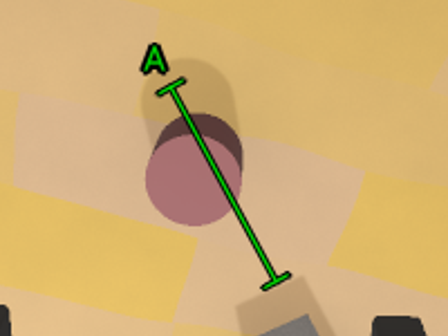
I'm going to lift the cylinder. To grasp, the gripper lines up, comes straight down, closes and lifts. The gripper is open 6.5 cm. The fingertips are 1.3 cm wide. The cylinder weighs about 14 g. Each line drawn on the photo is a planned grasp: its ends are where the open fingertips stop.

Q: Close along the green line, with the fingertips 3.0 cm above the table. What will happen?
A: The fingers miss it, and close on air.
